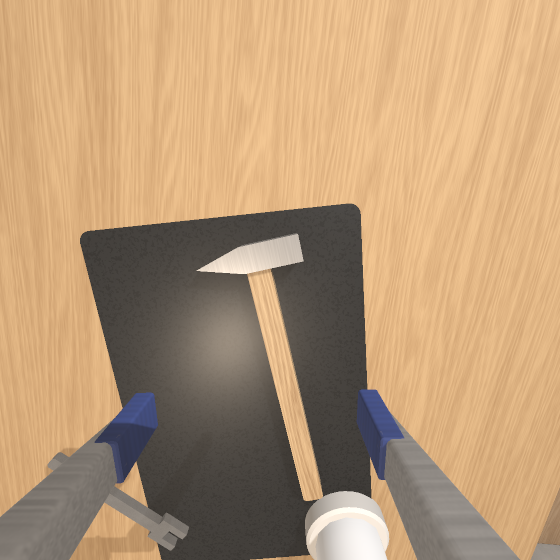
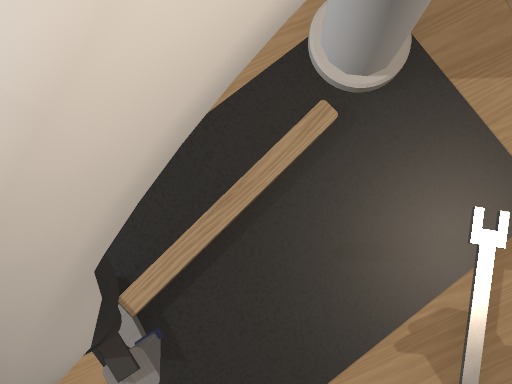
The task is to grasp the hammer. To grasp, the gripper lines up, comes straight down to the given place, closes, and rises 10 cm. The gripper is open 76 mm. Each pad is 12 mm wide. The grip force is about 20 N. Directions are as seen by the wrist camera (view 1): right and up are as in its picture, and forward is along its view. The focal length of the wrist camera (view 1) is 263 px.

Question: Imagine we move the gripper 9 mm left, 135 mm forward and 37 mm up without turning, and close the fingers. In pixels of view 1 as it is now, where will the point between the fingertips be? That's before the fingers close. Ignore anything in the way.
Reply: [259, 293]

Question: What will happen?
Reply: It's held firmly, and lifts cleanly.

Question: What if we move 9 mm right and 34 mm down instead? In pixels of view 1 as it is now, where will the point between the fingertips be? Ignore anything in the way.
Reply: [281, 496]

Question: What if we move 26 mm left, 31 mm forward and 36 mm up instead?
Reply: [210, 305]
